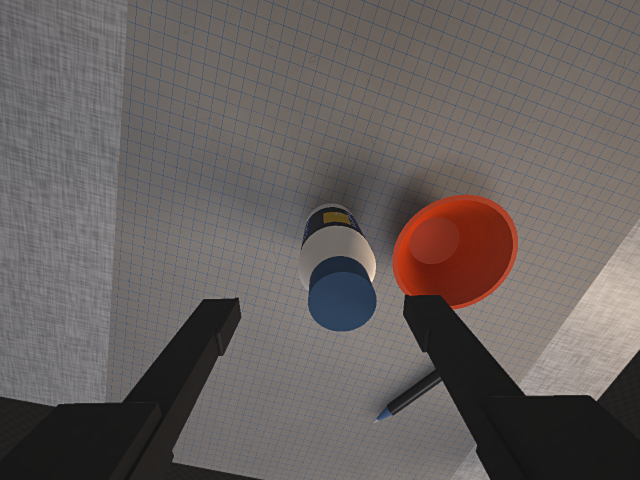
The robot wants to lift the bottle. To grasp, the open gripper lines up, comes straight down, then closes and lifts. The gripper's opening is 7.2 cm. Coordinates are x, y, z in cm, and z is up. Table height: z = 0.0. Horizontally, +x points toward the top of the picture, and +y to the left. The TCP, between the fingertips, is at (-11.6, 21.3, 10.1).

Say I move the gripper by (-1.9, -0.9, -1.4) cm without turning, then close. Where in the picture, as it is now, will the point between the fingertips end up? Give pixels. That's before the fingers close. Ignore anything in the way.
(339, 322)

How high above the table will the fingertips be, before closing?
8.7 cm

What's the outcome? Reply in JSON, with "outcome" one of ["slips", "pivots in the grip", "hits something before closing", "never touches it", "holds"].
{"outcome": "never touches it"}
